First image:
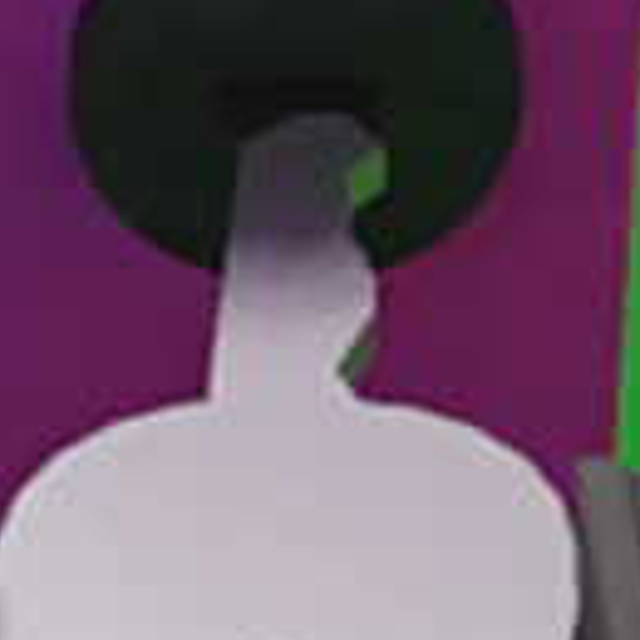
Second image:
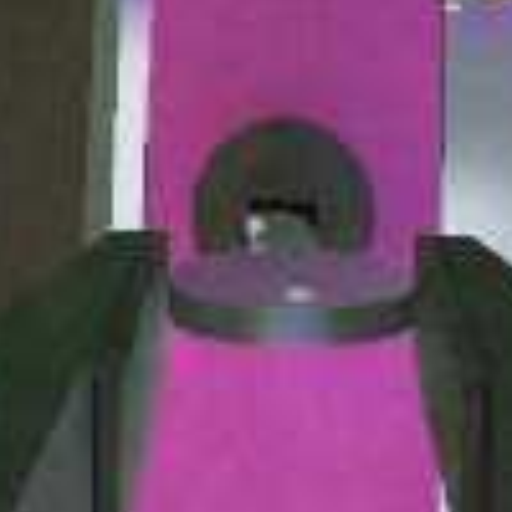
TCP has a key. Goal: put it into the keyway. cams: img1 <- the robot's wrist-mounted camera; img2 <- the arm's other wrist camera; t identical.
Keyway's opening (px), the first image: (296, 103)
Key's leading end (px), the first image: (323, 134)
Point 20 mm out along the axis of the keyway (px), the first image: (303, 356)
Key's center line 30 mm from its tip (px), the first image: (291, 511)
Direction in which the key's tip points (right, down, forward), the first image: [0.03, -0.46, 0.89]
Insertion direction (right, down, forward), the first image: [-0.03, -0.53, 0.85]
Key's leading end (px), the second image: (272, 221)
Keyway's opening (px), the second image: (283, 213)
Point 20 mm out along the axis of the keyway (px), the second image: (282, 232)
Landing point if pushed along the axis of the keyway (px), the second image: (272, 218)
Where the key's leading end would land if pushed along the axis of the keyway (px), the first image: (321, 92)
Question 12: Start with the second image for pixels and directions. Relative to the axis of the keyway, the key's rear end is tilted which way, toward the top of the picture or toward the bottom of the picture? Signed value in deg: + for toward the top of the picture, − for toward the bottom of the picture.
-4
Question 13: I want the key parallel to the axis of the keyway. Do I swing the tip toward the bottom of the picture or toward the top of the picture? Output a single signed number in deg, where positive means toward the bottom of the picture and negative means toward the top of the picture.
4
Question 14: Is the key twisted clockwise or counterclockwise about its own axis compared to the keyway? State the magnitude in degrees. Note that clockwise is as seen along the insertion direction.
Counterclockwise, 1 degree
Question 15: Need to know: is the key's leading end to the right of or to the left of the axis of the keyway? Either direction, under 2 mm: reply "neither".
neither
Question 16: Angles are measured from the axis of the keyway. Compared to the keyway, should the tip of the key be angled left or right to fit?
Right.
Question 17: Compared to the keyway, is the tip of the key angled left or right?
Left.
